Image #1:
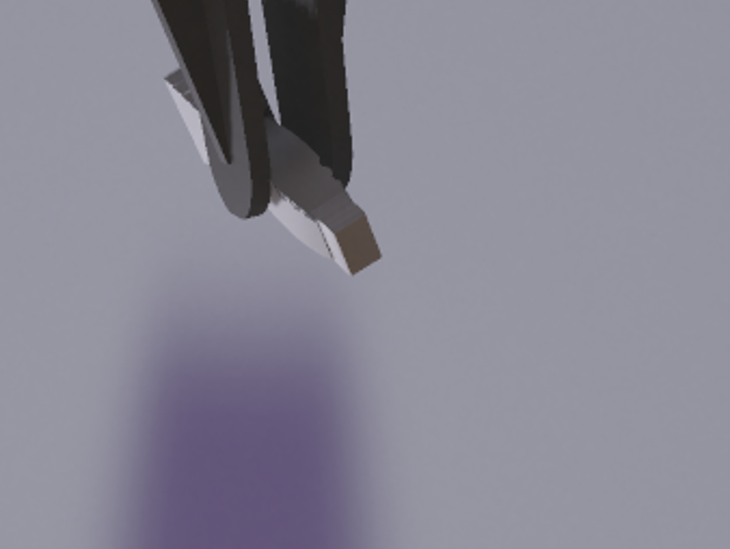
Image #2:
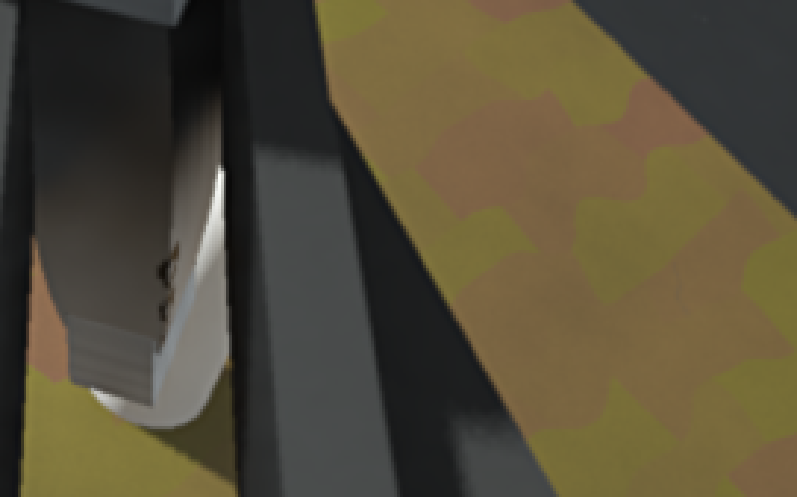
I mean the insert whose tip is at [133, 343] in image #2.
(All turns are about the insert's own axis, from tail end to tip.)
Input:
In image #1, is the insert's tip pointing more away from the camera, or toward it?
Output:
Toward
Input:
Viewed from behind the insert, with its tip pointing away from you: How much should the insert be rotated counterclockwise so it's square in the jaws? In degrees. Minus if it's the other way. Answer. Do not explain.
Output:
19
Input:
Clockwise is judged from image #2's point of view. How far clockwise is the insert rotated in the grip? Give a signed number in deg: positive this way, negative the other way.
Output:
19
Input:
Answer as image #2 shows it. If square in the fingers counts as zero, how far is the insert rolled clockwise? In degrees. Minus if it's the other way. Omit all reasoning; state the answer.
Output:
19
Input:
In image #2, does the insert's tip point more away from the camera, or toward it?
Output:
Away
